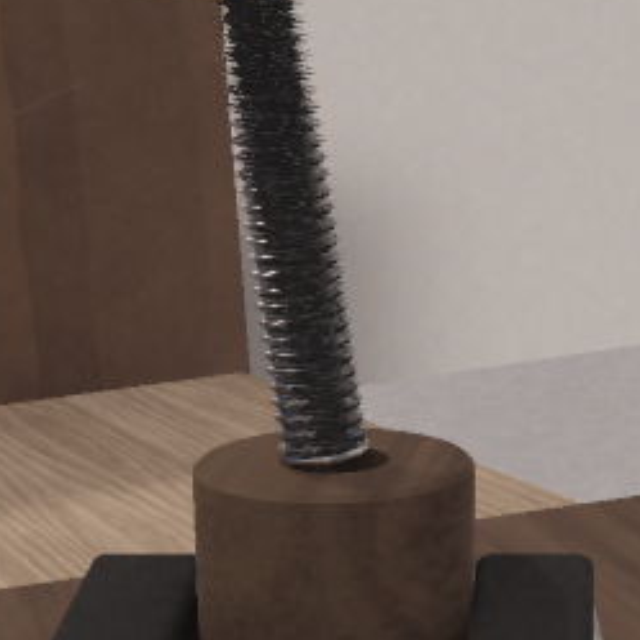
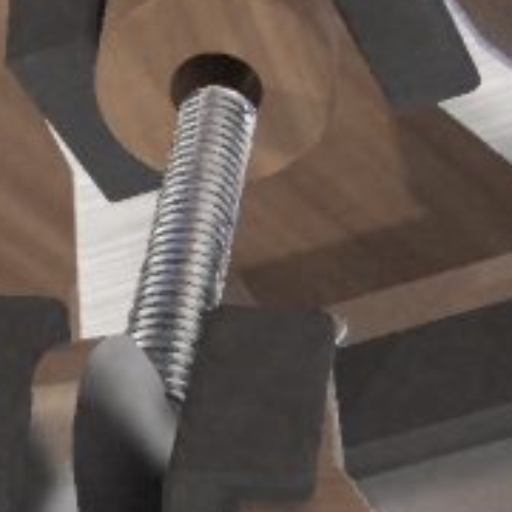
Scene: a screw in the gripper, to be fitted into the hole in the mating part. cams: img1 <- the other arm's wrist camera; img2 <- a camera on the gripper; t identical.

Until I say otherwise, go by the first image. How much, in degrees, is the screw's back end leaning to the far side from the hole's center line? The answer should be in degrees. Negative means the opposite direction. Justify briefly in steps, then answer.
If it were straight, the screw would be seen about 76° from end-on
It's seen about 75° from end-on
Its back end leans 76 - 75 = 1° to the near side, so its leading end points to the far side
So: -1
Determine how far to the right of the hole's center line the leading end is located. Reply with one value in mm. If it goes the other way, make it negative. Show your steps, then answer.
Leading end at (325, 454), hole at (335, 459)
Gap along the axis ≈ 0.7 mm
Pushed straight in, it lands at (325, 465)
Its miss has a component of 9.6 px left
Scale that way ≈ 15.33 px/mm
Offset = 9.6 / 15.33 = 0.6 mm
So: -0.6
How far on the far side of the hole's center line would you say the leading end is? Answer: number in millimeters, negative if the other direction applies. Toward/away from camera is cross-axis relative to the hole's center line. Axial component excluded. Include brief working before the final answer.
The first image: leading end at (325, 454), hole at (335, 459)
The second image: leading end at (218, 113), hole at (216, 91)
Let g be the gap along the axis, d the offset away from the first image's camera, and s the offset to the right in the first image
s ≈ -0.6 mm
In the first image it looks 0.4 mm out along the axis: 0.97 g + 0.25 d = 0.4
In the second image it looks 1.7 mm out along the axis: 0.57 g - 0.66 d - 0.49 s = 1.7
Solving: g = 0.8 mm, d = -1.5 mm
So: -1.5
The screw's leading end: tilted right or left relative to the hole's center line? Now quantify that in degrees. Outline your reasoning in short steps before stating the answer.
Leading end at (325, 454)
20 mm back along its center line: (279, 147)
If it were straight, that would be at (318, 144)
The difference has a component of 39.5 px left
At about 16.2 px/mm, that's 39.5 / 16.2 = 2.4 mm
Its back end leans asin(2.4 / 20) = 7° that way, so its leading end points right
So: 7° right
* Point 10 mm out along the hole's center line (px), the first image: (332, 309)
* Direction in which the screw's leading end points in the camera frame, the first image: [0.10, 0.96, 0.27]
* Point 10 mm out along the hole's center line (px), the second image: (209, 169)
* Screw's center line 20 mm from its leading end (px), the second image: (177, 296)
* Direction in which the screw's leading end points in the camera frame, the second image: [0.06, -0.64, 0.76]
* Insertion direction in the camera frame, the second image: [-0.04, -0.59, 0.81]
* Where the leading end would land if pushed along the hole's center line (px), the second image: (219, 107)
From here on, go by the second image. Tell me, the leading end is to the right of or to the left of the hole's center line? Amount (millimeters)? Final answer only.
0.4 mm right
